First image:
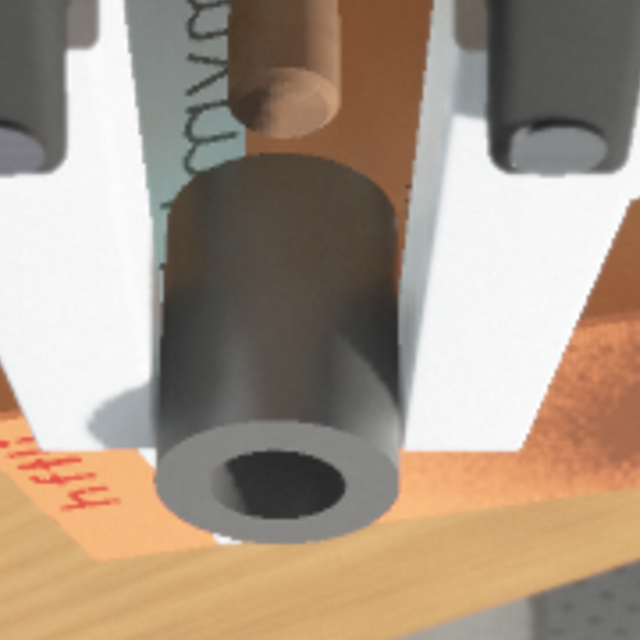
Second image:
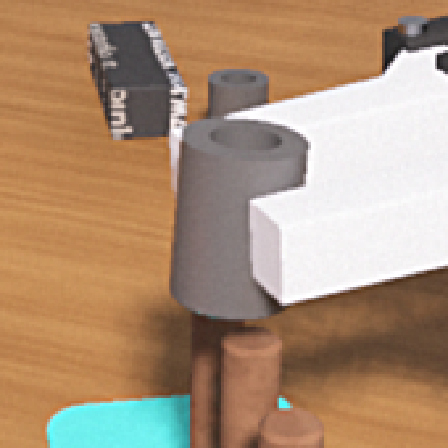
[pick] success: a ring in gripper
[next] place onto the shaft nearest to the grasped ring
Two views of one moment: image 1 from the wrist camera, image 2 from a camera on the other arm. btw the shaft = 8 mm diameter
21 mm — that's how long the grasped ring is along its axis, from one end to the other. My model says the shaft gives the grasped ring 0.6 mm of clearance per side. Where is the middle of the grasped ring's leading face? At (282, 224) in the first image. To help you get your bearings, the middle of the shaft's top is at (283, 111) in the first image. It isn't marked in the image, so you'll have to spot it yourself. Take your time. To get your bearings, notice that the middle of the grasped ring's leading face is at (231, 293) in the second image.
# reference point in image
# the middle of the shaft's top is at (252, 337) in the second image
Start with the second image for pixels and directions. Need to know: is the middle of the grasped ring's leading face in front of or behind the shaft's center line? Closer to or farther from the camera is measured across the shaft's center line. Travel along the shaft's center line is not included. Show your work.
The second image: leading end at (231, 293), shaft at (252, 337)
The first image: leading end at (282, 224), shaft at (283, 111)
Let g be the gap along the axis, d the offset away from the second image's camera, and s the offset to the right in the second image
s ≈ -3.0 mm
In the second image it looks 5.7 mm out along the axis: 0.87 g + 0.49 d = 5.7
In the first image it looks -0.1 mm across the axis (right is positive): -0.9 d + 0.44 s = -0.1
Solving: g = 7.3 mm, d = -1.4 mm
=> in front

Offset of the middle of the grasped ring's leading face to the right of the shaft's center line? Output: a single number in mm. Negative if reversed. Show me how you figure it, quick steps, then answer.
Leading end at (231, 293), shaft at (252, 337)
Gap along the axis ≈ 7.3 mm
Pushed straight on, it lands at (229, 342)
Its miss has a component of 22.4 px to the left
Scale that way ≈ 7.58 px/mm
Offset = 22.4 / 7.58 = 3.0 mm
=> -3.0

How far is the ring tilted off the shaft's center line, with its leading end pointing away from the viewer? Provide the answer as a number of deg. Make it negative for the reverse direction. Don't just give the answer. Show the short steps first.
Leading end at (231, 293)
20 mm back along its center line: (244, 148)
If it were straight, that would be at (235, 150)
The difference has a component of 2.9 px away from the viewer
At about 3.04 px/mm, that's 2.9 / 3.04 = 1.0 mm
Its back end leans asin(1.0 / 20) = 3° that way, so its leading end points toward the viewer
=> -3
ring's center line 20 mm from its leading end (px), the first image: (277, 468)
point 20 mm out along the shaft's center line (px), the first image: (283, 359)
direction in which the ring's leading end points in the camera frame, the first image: [0.02, -0.89, 0.45]
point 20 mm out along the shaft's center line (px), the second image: (256, 200)
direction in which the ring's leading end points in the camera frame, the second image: [-0.08, 0.94, 0.34]
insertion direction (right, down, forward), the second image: [-0.02, 0.92, 0.38]
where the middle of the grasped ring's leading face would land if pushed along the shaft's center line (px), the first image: (282, 138)
